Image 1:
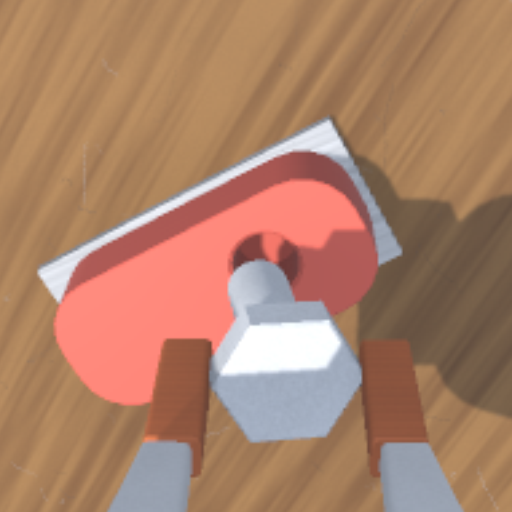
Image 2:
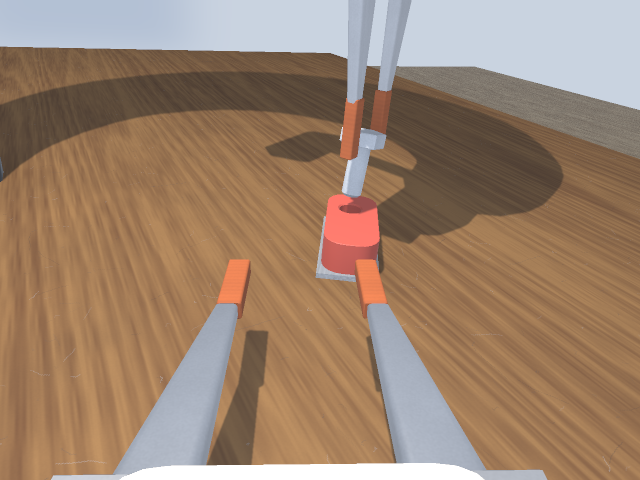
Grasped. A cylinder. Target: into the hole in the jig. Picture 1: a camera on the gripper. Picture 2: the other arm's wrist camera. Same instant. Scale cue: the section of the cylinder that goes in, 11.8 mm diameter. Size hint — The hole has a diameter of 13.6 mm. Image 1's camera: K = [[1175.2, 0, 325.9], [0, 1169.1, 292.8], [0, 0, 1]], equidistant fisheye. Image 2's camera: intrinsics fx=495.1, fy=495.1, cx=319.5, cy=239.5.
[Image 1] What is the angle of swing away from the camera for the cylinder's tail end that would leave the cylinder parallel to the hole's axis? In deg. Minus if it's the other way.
0
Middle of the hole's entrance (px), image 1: [265, 265]
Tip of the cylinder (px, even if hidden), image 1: [256, 284]
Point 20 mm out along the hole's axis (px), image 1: [263, 309]
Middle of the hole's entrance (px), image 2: [350, 208]
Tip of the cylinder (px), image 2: [350, 195]
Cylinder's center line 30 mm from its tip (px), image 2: [361, 146]
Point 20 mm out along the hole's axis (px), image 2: [354, 177]
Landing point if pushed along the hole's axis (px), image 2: [349, 209]
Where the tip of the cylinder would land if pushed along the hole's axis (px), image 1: [257, 265]
